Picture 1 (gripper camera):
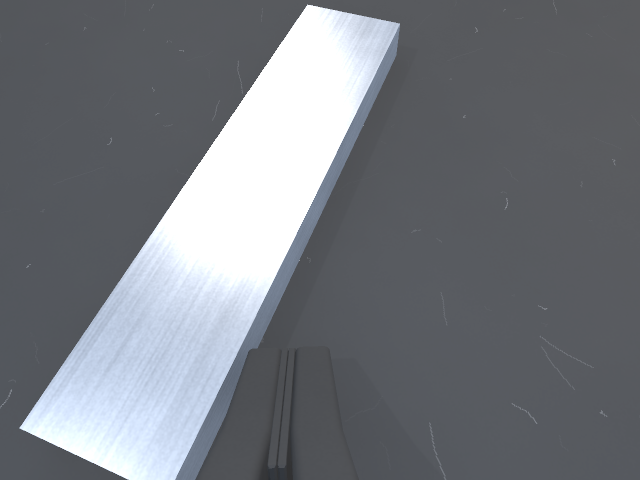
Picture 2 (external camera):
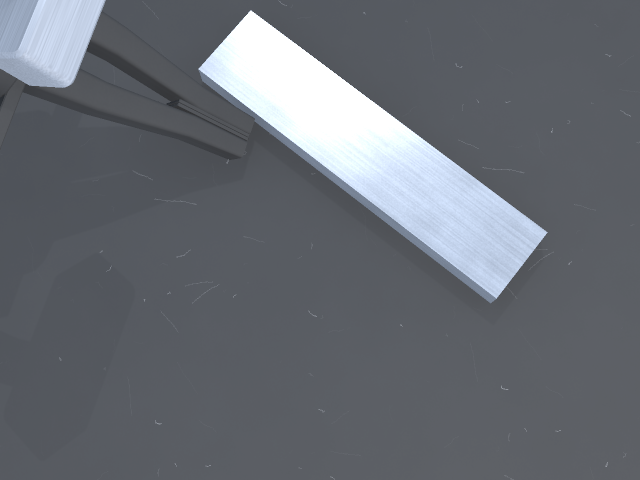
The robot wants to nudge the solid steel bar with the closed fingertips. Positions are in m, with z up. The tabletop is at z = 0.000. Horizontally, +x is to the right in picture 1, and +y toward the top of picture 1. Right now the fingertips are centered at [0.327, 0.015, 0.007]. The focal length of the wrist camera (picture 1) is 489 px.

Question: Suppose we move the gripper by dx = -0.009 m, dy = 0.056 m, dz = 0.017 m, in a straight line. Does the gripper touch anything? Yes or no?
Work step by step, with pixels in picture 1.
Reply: Path of the gripper's tip: [290, 370] to [262, 167]
Height above the table: 0.007 m to 0.024 m
After 0.004 m, a finger hits the solid steel bar at [247, 335].
Answer: Yes
